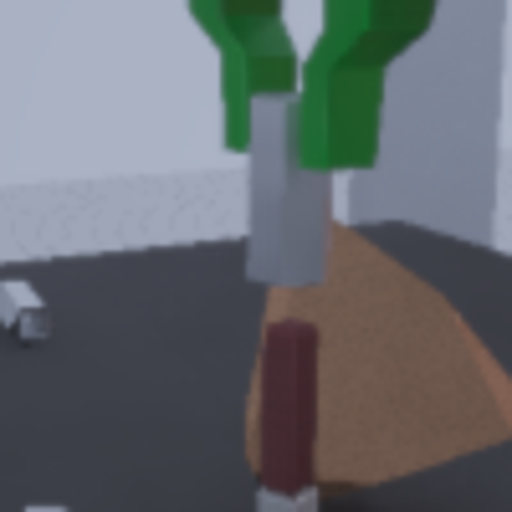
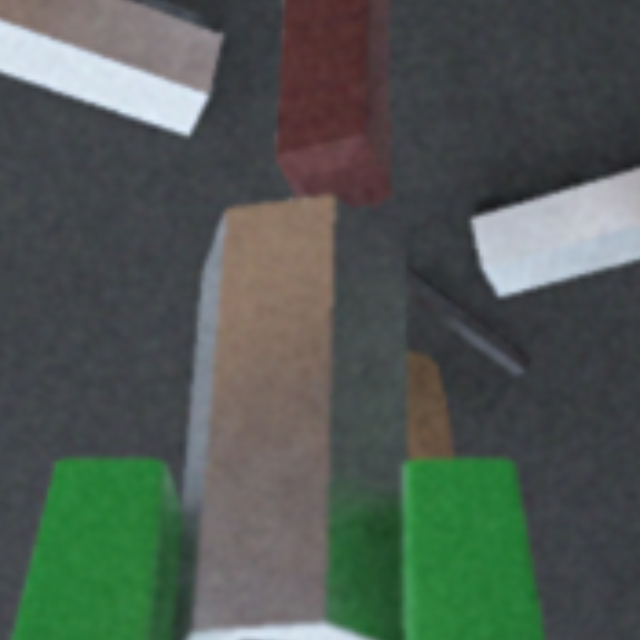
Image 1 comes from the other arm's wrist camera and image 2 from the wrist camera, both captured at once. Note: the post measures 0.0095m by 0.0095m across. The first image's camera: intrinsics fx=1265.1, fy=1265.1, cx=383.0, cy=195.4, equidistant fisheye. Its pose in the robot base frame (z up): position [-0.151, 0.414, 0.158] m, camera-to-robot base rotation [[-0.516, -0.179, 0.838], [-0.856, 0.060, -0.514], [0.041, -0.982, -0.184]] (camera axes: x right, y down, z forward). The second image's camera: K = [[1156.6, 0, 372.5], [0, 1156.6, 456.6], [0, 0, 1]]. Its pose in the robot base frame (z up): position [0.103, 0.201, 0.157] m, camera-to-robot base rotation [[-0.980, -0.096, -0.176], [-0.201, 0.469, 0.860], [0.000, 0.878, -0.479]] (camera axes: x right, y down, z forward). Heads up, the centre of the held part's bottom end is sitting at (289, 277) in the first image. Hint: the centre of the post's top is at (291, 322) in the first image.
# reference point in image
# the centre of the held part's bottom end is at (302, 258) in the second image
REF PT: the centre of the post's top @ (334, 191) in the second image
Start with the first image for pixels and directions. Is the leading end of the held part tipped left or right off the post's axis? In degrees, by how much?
0 degrees
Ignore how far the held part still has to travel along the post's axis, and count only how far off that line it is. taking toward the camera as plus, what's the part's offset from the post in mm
-3 mm
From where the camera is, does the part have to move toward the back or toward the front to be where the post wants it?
front
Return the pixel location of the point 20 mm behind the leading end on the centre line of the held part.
(291, 189)
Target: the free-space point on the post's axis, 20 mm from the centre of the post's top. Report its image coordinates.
(293, 234)
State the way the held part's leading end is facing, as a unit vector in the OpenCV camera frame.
[-0.04, 0.98, 0.18]
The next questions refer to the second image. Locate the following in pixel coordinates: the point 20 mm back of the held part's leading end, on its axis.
(295, 441)
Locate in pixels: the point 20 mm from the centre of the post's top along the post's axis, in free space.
(330, 357)
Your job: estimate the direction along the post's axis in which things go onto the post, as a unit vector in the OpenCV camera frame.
[0.00, -0.88, 0.48]
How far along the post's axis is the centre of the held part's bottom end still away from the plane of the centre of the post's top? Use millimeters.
10 mm
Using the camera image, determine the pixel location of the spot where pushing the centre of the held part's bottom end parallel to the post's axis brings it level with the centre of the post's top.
(305, 181)
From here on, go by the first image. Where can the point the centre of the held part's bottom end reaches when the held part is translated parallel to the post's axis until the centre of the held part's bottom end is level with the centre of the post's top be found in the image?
(288, 318)
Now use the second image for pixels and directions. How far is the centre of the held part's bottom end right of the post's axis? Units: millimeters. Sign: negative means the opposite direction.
-3
